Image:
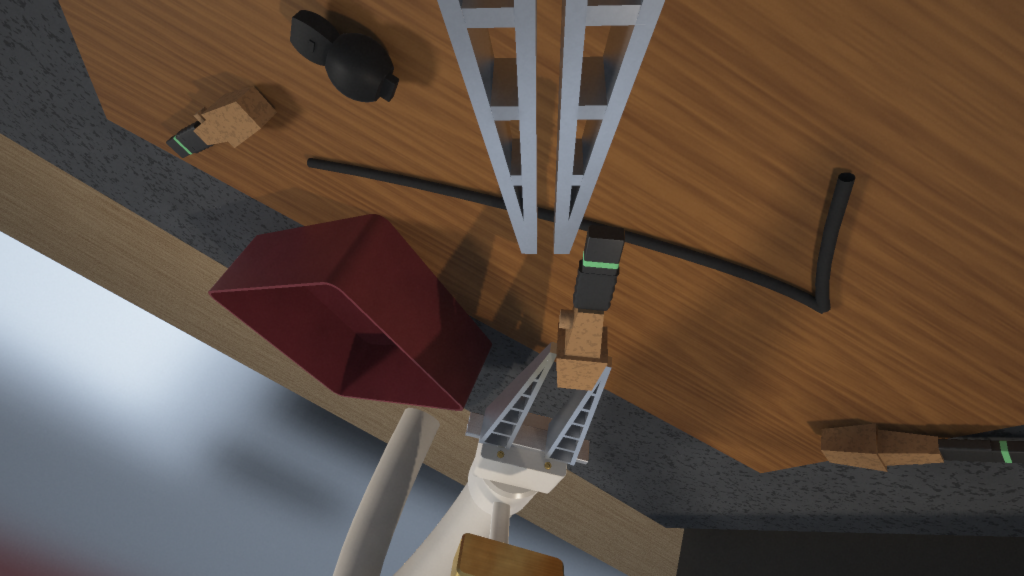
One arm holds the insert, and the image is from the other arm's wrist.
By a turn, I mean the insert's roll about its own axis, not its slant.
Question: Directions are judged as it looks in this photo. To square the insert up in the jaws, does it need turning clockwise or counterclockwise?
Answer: clockwise
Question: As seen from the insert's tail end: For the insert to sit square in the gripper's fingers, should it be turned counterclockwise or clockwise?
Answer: counterclockwise
